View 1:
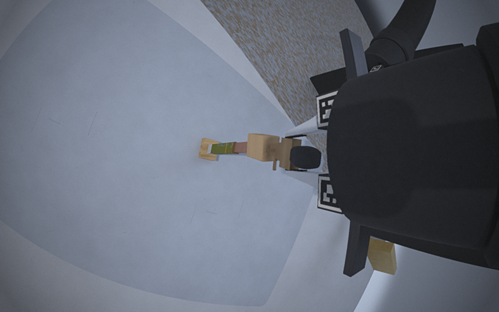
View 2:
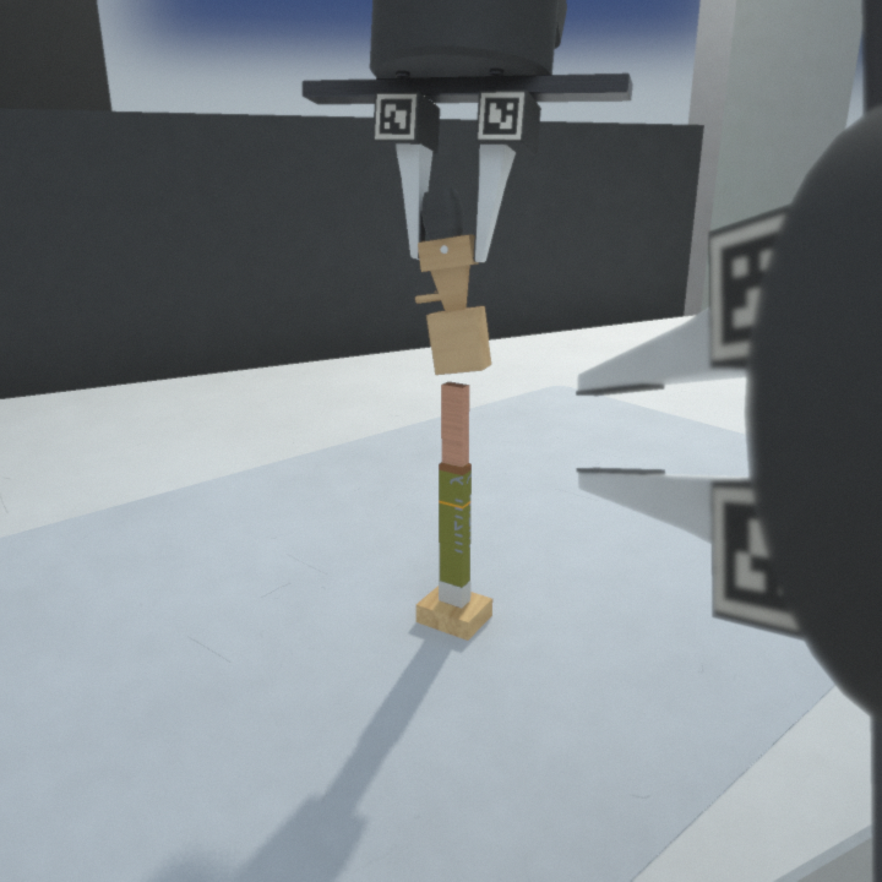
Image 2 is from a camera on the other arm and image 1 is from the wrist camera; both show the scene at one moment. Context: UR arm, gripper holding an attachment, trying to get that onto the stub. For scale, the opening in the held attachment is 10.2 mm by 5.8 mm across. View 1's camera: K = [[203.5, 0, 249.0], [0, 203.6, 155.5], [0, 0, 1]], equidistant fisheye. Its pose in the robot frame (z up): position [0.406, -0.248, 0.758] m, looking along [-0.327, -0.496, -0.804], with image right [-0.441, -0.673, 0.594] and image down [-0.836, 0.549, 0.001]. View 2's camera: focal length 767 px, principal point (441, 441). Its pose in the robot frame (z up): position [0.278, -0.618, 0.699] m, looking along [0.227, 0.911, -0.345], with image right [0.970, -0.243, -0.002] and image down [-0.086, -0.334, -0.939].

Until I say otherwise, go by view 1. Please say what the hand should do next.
Tilt the attachment's tail end 10 degrees up in the image and 6 degrees farther from the camera, pivoting on its leading end. Roll it 15 degrees clockwise, as seen from its tail end. Shift the attachment 2 mm down in the image and 6 mm farther from the camera. Then guide it straight on.
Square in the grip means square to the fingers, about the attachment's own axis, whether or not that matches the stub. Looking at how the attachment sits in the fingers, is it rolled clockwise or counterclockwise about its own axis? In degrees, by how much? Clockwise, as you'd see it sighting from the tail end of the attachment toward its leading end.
counterclockwise, 2 degrees
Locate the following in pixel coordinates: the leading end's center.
(254, 144)
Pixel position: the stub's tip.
(257, 146)
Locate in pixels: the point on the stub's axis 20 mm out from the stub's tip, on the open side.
(272, 145)
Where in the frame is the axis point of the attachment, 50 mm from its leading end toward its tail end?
(296, 154)
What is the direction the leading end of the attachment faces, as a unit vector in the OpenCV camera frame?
[-0.52, -0.17, 0.84]
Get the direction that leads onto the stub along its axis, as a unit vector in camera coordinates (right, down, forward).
[-0.59, 0.00, 0.80]
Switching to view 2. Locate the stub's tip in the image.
(455, 384)
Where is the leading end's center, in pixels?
(463, 370)
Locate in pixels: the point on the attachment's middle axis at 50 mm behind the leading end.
(446, 237)
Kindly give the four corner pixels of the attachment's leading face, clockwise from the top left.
(434, 375), (445, 369), (492, 364), (483, 370)
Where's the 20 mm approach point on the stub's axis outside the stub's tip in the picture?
(455, 332)
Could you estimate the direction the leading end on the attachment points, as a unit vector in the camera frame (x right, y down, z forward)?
[0.14, 0.97, 0.21]
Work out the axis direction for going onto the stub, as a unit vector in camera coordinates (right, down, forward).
[0.00, 0.94, 0.34]
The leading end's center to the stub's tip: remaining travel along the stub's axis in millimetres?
4 mm
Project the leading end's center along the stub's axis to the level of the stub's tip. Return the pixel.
(463, 380)
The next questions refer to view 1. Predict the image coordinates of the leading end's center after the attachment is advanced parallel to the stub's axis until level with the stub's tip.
(251, 145)
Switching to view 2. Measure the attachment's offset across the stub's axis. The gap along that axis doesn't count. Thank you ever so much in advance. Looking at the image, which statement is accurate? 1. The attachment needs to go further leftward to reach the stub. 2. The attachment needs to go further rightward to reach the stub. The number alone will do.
1
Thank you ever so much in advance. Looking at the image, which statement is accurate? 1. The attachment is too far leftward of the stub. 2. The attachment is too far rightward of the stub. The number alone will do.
2
